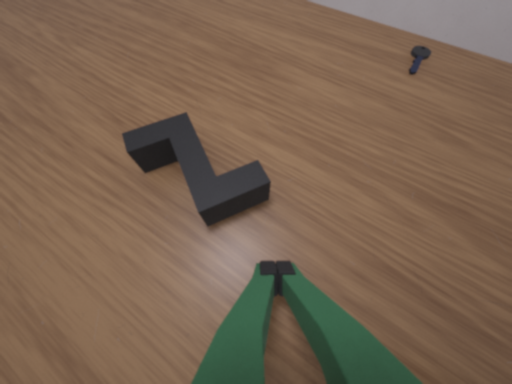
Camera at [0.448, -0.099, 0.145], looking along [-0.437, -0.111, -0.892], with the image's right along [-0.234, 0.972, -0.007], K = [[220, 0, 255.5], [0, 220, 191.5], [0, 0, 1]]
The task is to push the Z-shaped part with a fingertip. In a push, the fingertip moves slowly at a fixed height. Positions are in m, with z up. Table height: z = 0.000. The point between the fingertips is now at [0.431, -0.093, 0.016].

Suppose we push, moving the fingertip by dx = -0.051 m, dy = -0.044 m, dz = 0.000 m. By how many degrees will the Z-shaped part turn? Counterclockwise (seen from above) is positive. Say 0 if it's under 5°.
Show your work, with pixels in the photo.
The push goes from [275, 270] to [227, 178].
In the photo, it goes mostly up.
The center of mass is at [196, 167].
The push's line passes right of the center of mass.
Pushing up, right of the center of mass, turns it counterclockwise.
Answer: 6
